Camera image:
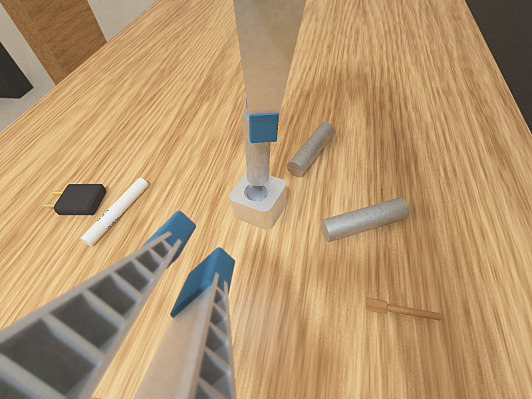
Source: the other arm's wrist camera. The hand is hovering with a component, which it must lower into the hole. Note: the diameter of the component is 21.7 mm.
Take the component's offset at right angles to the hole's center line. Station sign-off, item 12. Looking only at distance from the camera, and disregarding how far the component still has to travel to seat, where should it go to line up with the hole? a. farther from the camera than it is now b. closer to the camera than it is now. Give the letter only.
b
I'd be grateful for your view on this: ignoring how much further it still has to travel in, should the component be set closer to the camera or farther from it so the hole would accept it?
closer
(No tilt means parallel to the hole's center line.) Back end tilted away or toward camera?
toward
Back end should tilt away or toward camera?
away
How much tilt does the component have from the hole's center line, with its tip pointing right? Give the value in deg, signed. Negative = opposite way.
-6
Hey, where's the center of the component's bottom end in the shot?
(257, 177)
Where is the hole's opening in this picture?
(257, 191)
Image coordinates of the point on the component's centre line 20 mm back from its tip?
(257, 164)
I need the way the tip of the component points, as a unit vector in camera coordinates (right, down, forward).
[-0.02, 0.55, 0.84]
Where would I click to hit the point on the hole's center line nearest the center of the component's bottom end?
(255, 183)
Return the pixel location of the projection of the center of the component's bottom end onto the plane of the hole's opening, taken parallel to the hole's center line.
(259, 184)
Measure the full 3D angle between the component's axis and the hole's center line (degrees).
10
